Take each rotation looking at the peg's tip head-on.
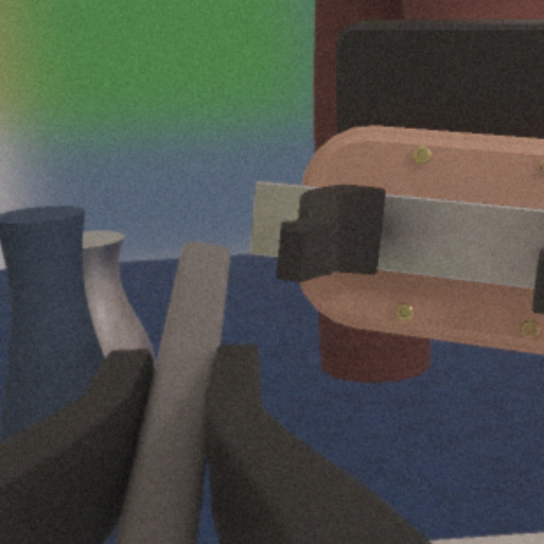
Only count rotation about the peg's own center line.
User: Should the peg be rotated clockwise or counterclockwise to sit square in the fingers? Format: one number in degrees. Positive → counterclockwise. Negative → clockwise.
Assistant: -12.0
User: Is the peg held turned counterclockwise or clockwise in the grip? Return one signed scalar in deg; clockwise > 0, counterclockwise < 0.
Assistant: -12.0
